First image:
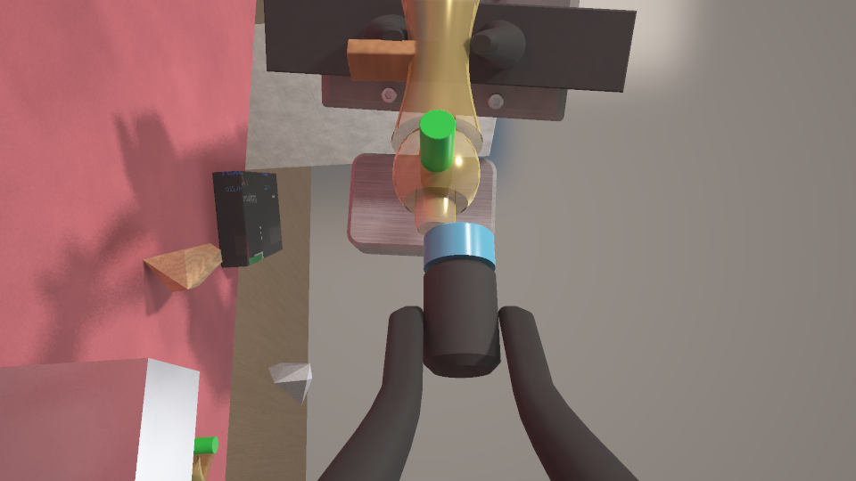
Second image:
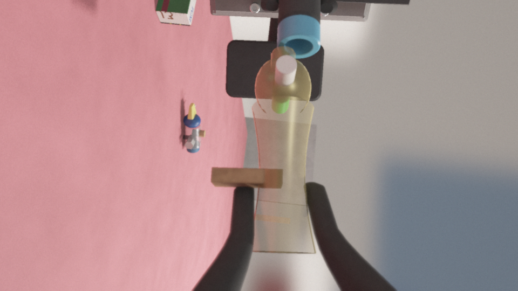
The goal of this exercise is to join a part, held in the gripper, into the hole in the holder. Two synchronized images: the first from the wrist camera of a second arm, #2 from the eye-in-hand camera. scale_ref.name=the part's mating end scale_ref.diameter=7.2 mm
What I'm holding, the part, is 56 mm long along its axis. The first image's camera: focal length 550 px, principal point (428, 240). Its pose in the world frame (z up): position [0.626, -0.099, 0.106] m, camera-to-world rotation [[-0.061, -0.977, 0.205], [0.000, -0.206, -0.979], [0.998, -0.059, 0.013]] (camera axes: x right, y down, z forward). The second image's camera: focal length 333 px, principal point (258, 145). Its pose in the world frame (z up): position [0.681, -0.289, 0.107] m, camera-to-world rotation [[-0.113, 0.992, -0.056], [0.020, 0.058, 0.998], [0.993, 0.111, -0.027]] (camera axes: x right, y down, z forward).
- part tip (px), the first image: (435, 229)
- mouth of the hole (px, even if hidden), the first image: (458, 236)
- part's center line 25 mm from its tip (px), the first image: (437, 113)
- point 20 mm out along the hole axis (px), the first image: (456, 144)
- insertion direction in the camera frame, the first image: [0.00, 0.90, -0.43]
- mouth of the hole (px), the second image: (298, 47)
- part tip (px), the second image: (283, 52)
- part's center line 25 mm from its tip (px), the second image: (282, 132)
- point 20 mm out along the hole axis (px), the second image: (296, 111)
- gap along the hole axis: 0.2 mm
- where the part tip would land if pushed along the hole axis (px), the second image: (283, 51)
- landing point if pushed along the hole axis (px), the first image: (435, 230)

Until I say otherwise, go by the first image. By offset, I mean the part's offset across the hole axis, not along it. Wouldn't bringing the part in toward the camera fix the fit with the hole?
No

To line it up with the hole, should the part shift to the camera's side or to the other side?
the other side

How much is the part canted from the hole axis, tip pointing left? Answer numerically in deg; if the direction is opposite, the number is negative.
+2

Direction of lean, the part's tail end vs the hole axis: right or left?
right

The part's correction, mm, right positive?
4.1 mm

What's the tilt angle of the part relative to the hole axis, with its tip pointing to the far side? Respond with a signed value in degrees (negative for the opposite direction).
+1
